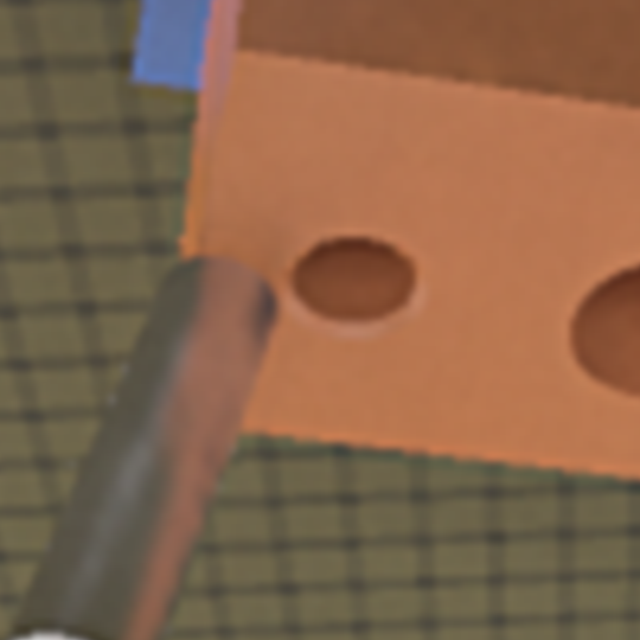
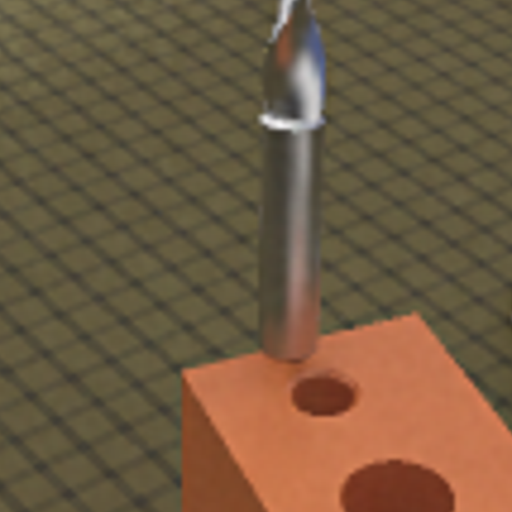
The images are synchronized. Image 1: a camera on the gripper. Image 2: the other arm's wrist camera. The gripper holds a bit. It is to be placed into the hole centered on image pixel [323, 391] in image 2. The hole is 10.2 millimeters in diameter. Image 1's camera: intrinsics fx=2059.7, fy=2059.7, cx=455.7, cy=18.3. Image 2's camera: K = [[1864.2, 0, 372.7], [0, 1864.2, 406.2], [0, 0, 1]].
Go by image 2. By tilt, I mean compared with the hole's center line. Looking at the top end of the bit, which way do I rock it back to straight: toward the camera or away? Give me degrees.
Toward the camera, 12.4°
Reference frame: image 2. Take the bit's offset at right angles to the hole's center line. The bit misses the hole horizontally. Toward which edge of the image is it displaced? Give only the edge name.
left
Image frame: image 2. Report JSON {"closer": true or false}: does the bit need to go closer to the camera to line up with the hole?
{"closer": true}
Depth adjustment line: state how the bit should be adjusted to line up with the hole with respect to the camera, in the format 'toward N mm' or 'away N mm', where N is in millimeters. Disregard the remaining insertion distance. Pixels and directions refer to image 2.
toward 8.6 mm
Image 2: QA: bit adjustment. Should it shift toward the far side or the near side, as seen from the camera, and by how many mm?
Near side, 8.6 mm
